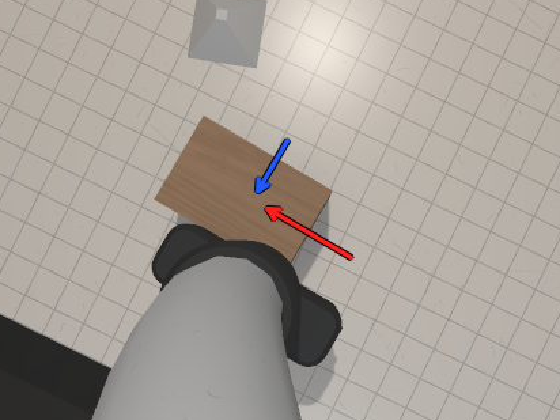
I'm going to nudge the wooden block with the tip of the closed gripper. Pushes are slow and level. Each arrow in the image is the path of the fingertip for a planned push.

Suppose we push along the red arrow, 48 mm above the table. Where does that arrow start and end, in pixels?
From (350, 257) to (267, 208)

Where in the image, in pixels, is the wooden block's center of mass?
(249, 198)

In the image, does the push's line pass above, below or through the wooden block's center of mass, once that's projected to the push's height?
Through it

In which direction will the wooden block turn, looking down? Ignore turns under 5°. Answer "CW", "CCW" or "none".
none
